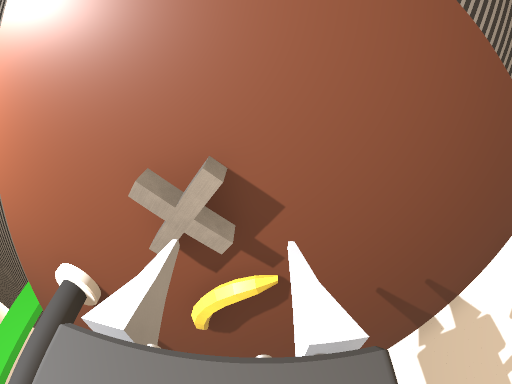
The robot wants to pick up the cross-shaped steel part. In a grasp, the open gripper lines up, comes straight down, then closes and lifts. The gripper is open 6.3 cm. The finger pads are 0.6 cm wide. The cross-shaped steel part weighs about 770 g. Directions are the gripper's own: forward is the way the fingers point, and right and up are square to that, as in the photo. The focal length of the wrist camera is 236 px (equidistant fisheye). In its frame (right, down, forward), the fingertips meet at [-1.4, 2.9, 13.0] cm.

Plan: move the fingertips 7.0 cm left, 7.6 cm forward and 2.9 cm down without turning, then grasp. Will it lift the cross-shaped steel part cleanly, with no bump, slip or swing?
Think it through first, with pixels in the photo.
Open fingertips: [139, 209] and [200, 211]
Their height above the table: 1.2 cm
Way in: a finger hits the cross-shaped steel part at [196, 221].
Answer: No.
